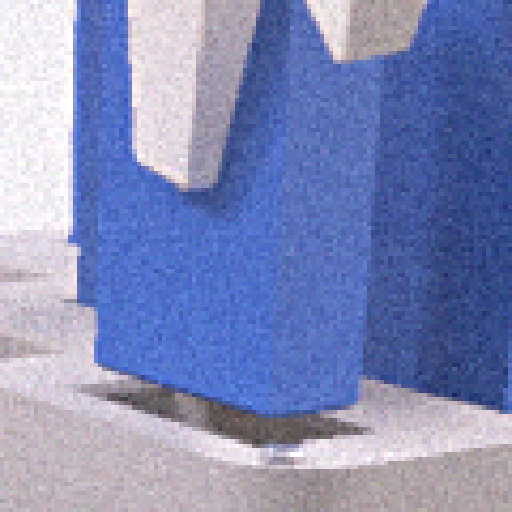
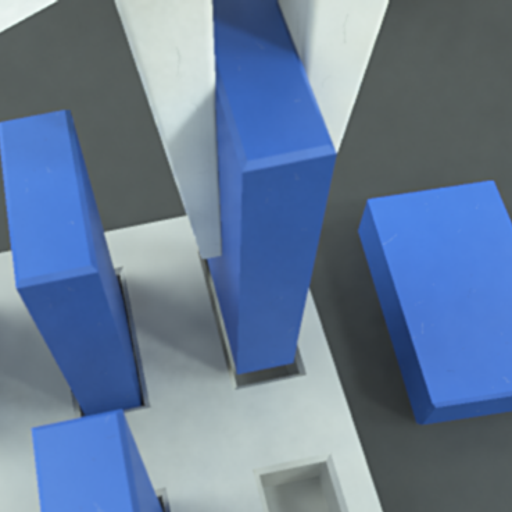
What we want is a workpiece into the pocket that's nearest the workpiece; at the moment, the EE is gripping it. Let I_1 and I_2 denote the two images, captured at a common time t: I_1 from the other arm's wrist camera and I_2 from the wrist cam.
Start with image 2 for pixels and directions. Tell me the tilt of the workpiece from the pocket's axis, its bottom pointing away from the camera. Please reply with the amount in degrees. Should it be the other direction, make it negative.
0

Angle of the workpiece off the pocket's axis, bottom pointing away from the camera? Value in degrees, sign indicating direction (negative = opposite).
0

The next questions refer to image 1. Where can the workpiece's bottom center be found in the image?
[220, 388]

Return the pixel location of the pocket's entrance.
[214, 408]

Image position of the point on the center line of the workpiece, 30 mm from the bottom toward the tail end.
[232, 129]

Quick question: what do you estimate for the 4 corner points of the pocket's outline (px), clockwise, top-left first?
[77, 387], [174, 376], [364, 430], [260, 445]

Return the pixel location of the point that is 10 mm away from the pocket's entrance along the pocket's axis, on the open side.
[217, 324]

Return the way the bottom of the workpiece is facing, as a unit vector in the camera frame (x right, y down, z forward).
[0.00, 0.95, 0.32]

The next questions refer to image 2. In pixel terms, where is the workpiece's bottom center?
[246, 305]

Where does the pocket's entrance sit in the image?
[249, 310]

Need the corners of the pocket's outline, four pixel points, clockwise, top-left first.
[203, 254], [261, 242], [300, 371], [236, 384]

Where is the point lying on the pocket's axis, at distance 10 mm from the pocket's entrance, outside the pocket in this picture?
[251, 286]

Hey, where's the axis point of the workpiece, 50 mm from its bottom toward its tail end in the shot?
[255, 137]

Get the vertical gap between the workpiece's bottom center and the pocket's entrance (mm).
2 mm

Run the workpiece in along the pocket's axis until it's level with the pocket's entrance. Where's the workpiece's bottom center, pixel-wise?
[246, 310]

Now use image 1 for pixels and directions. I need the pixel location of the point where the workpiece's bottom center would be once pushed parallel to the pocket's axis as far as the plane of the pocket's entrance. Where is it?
[219, 407]
